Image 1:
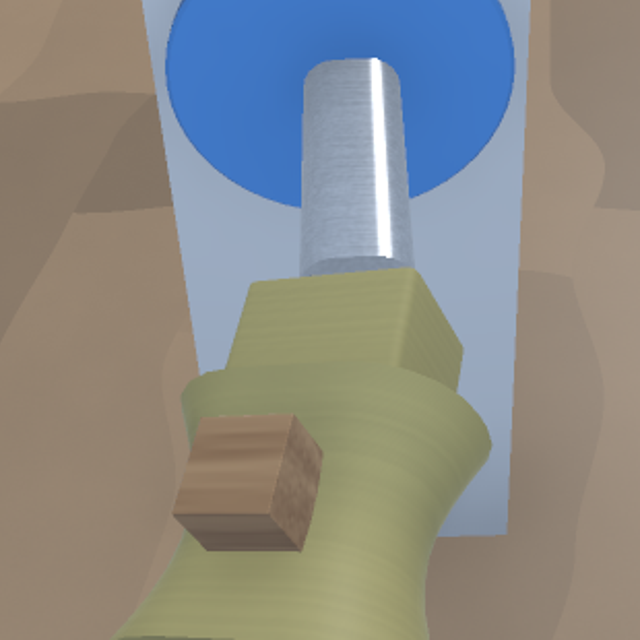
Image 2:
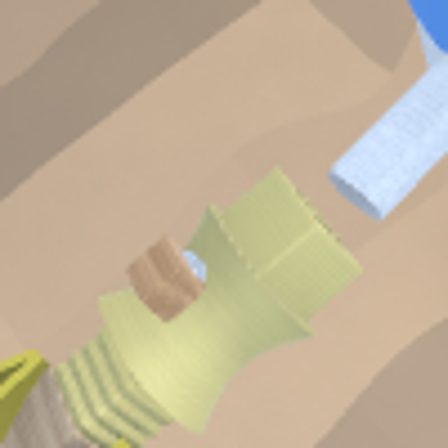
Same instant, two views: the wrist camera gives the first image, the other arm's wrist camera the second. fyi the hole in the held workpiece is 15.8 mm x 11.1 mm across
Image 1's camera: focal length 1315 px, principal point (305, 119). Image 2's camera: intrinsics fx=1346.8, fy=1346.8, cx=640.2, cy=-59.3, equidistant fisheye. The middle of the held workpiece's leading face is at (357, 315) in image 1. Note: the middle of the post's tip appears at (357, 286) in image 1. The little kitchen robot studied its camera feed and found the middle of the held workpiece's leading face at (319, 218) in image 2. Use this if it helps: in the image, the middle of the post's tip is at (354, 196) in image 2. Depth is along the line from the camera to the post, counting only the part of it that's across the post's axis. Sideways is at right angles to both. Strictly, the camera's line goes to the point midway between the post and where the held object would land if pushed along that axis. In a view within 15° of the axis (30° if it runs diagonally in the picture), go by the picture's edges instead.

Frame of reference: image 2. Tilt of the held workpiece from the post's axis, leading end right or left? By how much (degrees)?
Right, 5.4°

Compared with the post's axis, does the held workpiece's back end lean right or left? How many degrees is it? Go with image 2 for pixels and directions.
Left, 5.4°

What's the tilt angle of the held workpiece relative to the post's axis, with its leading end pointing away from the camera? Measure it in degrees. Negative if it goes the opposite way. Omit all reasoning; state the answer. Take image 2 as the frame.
-16.0

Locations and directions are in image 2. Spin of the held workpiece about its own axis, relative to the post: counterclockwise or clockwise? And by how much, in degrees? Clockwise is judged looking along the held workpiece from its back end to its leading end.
Counterclockwise, 19.8°

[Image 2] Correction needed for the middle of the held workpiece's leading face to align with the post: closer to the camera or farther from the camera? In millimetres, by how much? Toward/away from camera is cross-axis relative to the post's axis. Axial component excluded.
Farther, 3.0 mm

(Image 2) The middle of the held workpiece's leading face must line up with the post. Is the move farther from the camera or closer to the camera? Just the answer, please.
Farther

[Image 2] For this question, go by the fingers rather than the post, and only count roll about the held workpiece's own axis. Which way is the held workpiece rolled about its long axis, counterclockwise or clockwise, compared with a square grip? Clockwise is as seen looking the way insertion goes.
Counterclockwise

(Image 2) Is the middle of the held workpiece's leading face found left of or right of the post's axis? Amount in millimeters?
Left, 1.8 mm

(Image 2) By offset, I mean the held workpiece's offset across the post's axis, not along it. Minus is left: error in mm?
-1.8 mm
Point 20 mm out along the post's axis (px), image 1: (361, 408)
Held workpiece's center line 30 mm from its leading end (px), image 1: (302, 555)
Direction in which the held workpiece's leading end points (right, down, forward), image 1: [0.21, -0.73, 0.65]
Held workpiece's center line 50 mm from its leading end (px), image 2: (127, 382)
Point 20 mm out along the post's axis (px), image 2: (284, 268)
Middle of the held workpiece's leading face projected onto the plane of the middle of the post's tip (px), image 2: (350, 187)
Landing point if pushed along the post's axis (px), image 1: (355, 265)

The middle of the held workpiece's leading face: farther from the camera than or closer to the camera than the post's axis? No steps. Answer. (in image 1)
Closer

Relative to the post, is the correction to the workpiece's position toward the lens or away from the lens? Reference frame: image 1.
Away from the lens
